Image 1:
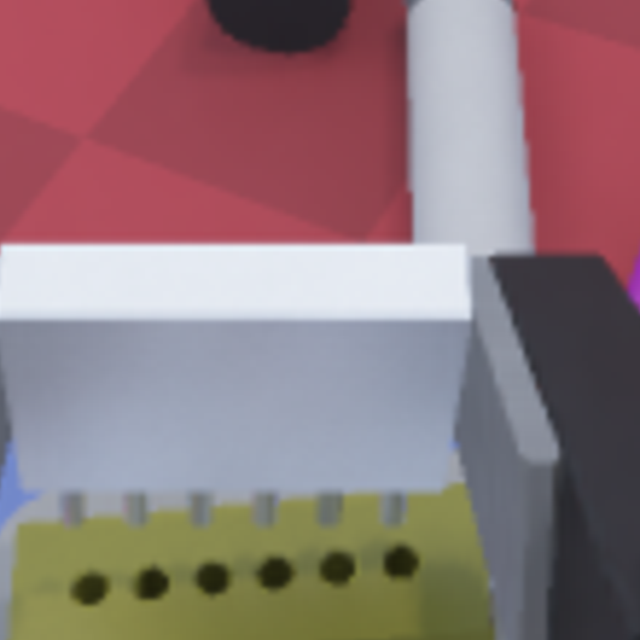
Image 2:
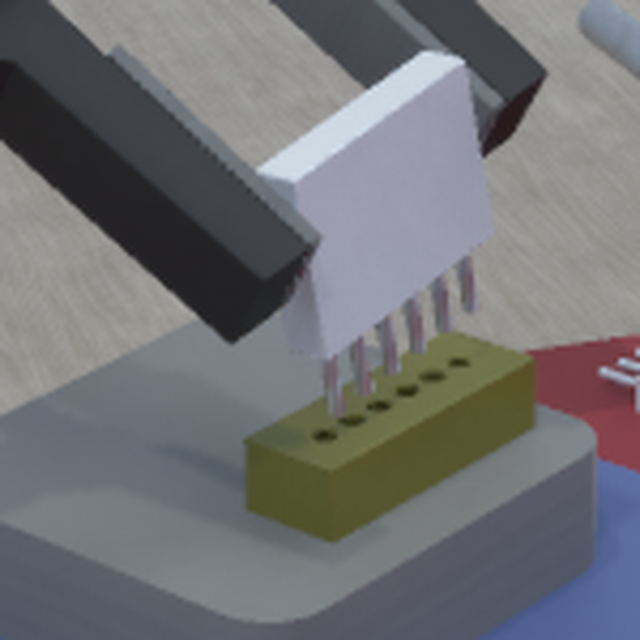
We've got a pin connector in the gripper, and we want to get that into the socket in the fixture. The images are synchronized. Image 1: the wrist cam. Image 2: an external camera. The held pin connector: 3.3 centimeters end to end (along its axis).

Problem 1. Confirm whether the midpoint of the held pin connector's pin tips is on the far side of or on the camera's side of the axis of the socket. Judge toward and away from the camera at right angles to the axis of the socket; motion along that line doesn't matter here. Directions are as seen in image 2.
camera's side
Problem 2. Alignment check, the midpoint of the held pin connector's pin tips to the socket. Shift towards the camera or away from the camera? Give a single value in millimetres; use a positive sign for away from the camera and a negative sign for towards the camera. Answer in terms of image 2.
1
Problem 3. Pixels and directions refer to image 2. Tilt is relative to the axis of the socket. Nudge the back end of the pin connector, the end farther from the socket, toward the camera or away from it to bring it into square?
Away from it
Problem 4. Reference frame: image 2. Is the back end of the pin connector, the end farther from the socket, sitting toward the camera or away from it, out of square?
Toward the camera
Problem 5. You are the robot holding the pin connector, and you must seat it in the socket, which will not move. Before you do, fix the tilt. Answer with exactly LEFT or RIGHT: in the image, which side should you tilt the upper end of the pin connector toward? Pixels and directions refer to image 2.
RIGHT
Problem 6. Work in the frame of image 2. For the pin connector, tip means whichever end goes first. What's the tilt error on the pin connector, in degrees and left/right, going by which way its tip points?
8° right
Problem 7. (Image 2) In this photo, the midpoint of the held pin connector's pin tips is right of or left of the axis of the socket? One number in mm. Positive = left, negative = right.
-2
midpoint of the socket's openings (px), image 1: (243, 574)
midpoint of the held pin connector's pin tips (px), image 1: (232, 516)
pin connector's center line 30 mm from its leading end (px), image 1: (232, 306)
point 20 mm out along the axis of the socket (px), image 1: (199, 440)
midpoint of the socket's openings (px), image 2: (392, 397)
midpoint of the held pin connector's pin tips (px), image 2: (405, 360)
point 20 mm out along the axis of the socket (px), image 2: (390, 243)
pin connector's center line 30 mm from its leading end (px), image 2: (365, 138)
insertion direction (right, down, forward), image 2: [0.04, 0.94, 0.33]
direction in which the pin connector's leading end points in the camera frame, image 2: [0.19, 0.90, 0.40]
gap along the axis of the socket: 6 mm
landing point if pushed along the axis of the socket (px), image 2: (406, 402)
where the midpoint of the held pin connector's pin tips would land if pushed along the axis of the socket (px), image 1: (244, 551)
